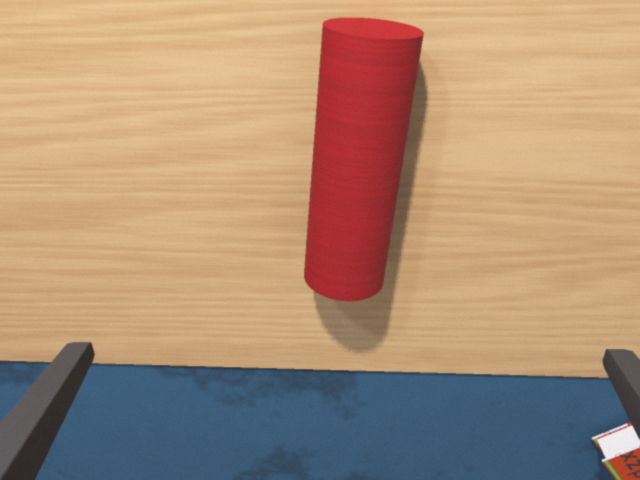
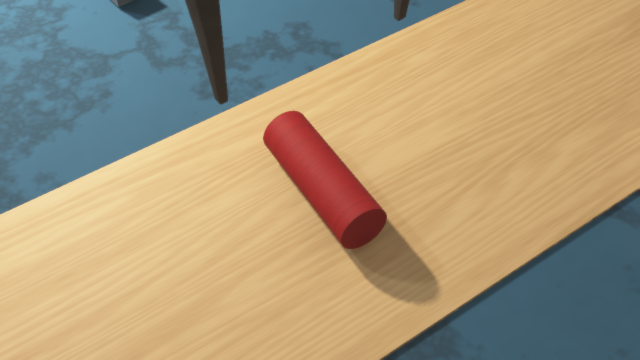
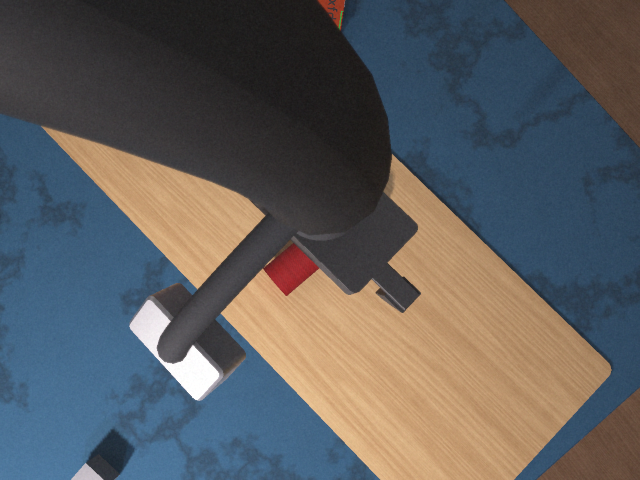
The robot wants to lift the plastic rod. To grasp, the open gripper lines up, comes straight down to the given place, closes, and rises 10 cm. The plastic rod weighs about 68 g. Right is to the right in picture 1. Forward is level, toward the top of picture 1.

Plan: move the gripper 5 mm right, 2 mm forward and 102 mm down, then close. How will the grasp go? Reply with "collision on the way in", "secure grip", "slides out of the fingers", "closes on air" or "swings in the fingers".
secure grip

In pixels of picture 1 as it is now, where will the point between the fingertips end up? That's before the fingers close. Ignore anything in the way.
(360, 158)

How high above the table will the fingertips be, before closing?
11 mm
